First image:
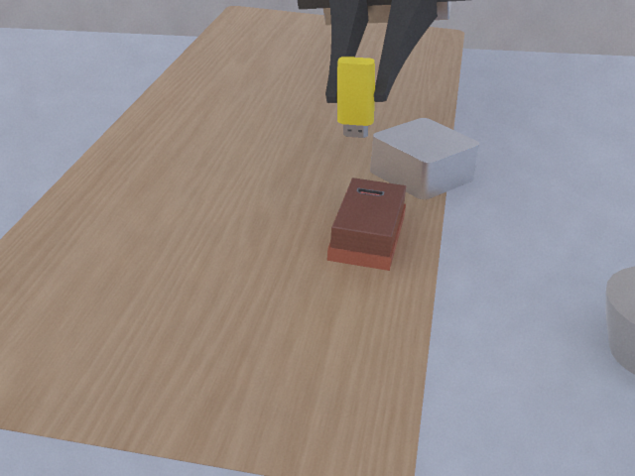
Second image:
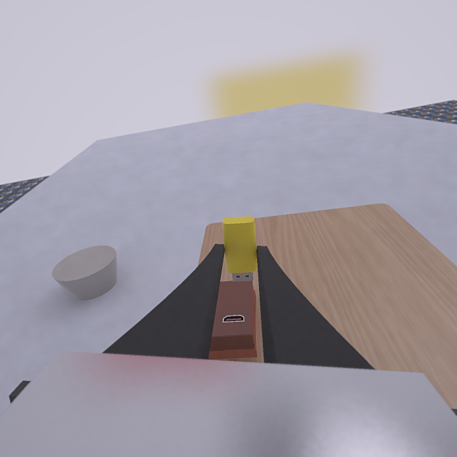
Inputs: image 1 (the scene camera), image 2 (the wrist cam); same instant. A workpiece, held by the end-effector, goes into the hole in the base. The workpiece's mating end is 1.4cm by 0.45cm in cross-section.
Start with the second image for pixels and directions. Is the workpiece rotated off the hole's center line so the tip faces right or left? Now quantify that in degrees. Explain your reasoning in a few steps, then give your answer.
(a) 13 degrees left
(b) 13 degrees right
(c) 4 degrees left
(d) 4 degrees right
Tip at (243, 279)
30 mm back along its center line: (240, 241)
If it were straight, that would be at (237, 242)
The difference has a component of 3.0 px right
At about 1.56 px/mm, that's 3.0 / 1.56 = 1.9 mm
Its tail end leans asin(1.9 / 30) = 4° that way, so its tip points left
Answer: c
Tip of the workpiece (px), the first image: (355, 135)
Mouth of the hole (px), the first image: (370, 192)
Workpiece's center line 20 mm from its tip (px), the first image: (355, 103)
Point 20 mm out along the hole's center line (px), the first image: (373, 162)
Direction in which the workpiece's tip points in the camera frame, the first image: [0.01, 0.83, 0.55]
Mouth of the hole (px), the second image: (233, 318)
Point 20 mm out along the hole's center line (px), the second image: (229, 298)
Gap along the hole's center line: 35.2 mm
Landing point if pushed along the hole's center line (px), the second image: (249, 317)
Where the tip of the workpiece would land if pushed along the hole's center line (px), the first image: (351, 189)
